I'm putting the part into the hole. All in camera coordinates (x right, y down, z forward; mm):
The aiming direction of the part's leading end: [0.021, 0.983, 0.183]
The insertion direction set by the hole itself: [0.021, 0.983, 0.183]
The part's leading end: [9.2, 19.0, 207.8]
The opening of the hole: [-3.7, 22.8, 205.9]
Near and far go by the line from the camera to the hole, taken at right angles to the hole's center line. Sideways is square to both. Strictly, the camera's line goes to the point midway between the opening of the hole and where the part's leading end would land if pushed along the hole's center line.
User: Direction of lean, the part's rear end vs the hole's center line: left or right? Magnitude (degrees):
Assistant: 0°

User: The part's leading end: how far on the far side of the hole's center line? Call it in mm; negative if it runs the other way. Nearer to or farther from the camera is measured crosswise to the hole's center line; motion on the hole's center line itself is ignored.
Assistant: 3

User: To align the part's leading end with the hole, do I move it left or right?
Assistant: left
